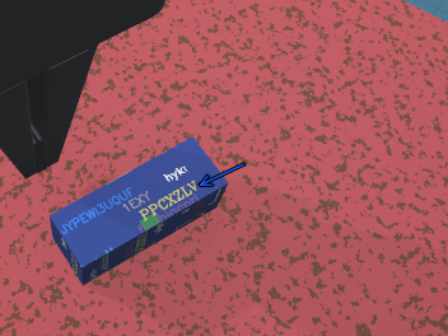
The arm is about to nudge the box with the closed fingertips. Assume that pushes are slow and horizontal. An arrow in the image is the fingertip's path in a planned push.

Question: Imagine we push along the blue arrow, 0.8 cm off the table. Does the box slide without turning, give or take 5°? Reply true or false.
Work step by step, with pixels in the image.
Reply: The push goes from [244, 164] to [200, 184].
In the image, it goes mostly left.
The center of mass is at [137, 211]. Projected to the push's height, it's at [136, 215].
The push's line passes through the center of mass.
Pushing left, through the center of mass, slides it with almost no turn.
Answer: true
